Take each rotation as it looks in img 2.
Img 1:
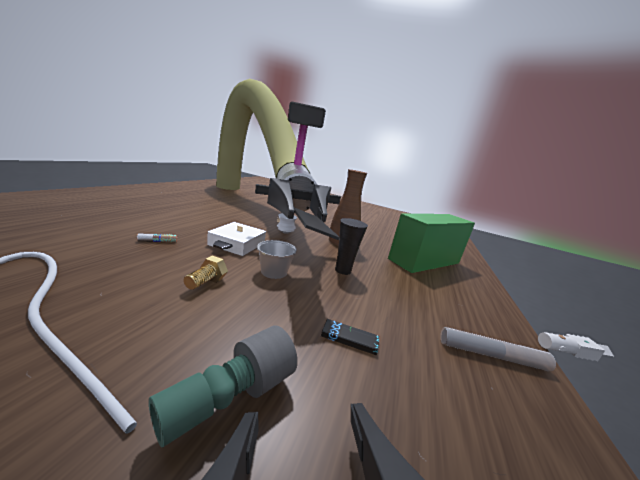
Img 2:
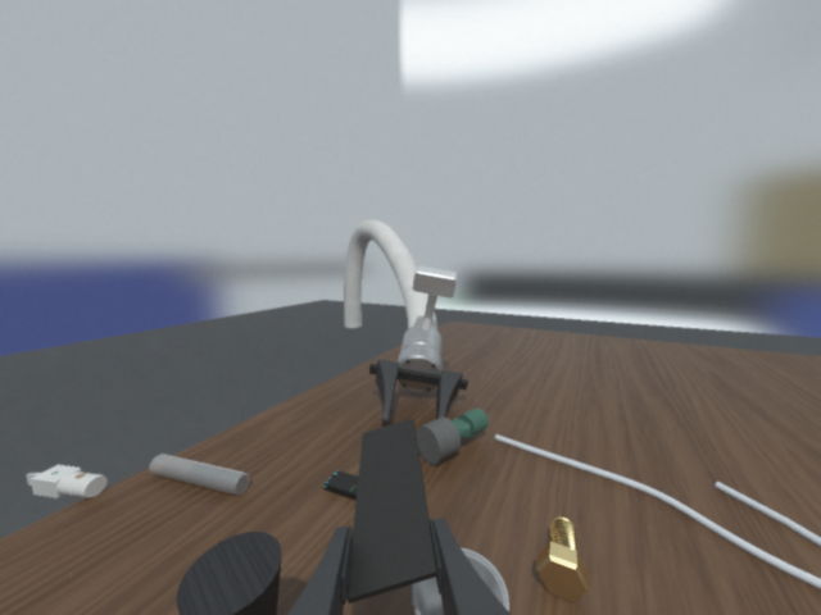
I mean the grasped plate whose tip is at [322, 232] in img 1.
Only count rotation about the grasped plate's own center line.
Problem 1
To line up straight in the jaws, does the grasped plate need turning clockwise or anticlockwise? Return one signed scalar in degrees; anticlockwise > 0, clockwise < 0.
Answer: -14.8

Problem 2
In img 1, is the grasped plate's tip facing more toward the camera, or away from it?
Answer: Toward
